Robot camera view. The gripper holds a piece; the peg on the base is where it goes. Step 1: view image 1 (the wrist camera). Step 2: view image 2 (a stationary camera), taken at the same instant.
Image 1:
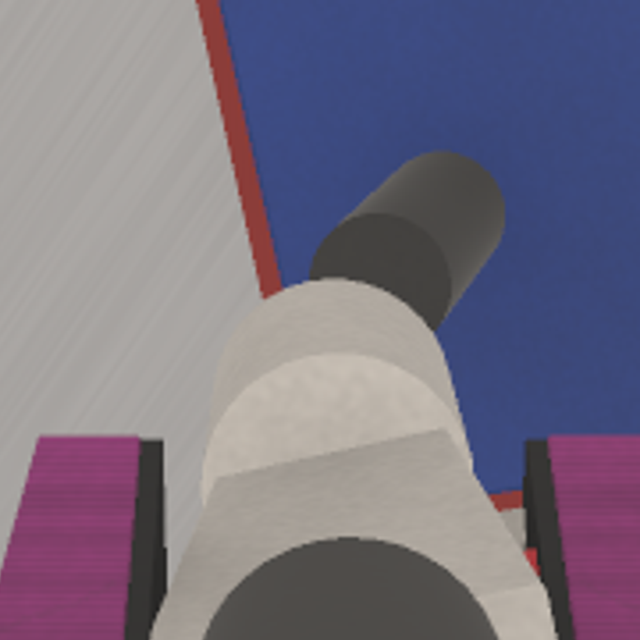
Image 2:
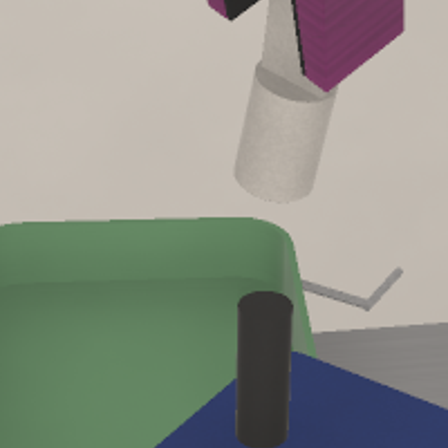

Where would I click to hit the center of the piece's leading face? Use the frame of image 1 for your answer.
(332, 395)
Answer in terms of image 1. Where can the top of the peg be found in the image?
(379, 284)
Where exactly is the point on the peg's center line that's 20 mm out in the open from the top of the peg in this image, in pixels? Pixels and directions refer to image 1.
(325, 345)
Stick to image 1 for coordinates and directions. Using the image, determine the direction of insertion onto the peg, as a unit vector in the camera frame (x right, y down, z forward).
[0.21, -0.11, 0.97]
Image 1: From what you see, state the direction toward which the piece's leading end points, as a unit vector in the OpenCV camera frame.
[0.00, -0.10, 1.00]
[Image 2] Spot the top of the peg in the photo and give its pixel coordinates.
(265, 305)
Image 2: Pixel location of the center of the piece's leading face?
(273, 178)
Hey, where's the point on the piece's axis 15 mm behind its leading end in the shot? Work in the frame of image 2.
(289, 109)
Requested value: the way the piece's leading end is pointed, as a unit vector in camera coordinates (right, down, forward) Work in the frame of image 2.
[-0.20, 0.77, 0.60]
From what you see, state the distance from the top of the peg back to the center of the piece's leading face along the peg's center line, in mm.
28.6
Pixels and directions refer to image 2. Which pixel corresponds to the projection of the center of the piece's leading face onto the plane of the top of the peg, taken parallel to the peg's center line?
(269, 312)
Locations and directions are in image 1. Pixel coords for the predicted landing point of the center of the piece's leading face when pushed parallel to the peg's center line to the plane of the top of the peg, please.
(409, 300)
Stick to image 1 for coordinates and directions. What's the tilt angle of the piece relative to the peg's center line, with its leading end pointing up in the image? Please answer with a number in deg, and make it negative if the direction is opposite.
-1
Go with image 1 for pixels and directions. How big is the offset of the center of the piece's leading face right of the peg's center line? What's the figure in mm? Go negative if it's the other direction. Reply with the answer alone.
+2.1
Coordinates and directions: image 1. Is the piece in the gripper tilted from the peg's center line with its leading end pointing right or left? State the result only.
Left
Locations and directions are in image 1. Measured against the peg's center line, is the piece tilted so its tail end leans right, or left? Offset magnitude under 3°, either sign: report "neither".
Right
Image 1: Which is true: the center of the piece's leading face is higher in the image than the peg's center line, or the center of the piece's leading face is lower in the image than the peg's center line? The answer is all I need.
Lower
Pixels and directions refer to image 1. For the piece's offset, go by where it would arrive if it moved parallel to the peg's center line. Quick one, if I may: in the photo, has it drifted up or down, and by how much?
Down, 1.1 mm
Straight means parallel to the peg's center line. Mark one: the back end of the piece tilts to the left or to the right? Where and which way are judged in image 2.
right
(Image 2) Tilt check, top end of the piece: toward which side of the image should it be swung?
Left
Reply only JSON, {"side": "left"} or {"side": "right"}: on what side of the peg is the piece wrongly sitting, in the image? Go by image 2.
{"side": "right"}
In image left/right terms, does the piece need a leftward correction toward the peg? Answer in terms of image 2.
Yes
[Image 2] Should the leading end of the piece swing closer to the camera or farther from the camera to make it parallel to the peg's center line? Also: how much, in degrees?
8° closer
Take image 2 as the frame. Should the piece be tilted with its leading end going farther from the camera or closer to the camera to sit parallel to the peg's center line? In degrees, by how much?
8° closer
